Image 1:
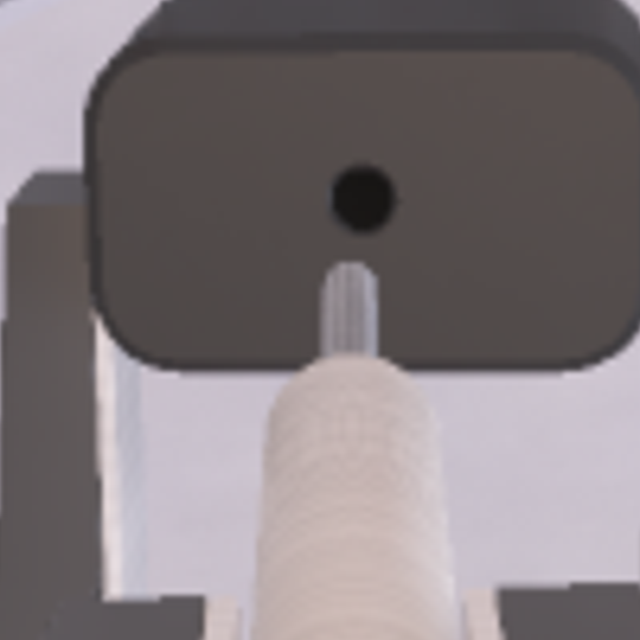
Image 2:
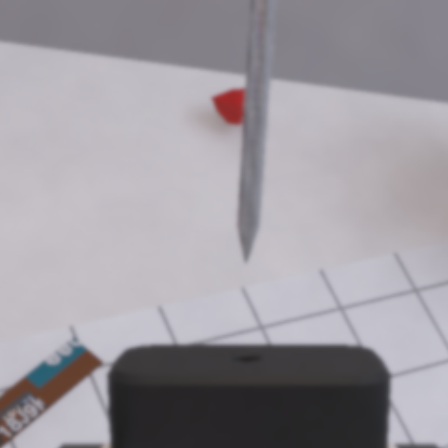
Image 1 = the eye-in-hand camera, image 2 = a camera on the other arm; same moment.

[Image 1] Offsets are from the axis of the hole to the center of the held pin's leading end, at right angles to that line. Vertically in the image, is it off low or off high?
Low
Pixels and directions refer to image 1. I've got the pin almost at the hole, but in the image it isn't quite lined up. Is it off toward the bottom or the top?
bottom
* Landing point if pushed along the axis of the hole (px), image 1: [362, 229]
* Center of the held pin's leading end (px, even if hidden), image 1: [349, 269]
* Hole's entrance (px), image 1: [362, 200]
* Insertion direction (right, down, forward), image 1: [0.07, -0.38, 0.92]
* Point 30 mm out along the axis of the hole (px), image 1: [325, 308]
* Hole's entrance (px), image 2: [245, 357]
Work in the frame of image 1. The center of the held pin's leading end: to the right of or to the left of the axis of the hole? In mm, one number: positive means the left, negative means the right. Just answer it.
0.0
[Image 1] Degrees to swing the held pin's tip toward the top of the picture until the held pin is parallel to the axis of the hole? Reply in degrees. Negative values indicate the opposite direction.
-1
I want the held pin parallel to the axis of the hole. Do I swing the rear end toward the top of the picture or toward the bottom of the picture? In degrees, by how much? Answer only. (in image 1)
1° up
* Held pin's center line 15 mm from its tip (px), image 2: [254, 127]
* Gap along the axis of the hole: 11.7 mm
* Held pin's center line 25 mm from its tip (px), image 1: [351, 383]
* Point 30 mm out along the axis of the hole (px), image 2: [245, 95]
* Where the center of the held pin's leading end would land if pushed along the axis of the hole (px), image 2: [246, 360]
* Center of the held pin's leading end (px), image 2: [246, 262]
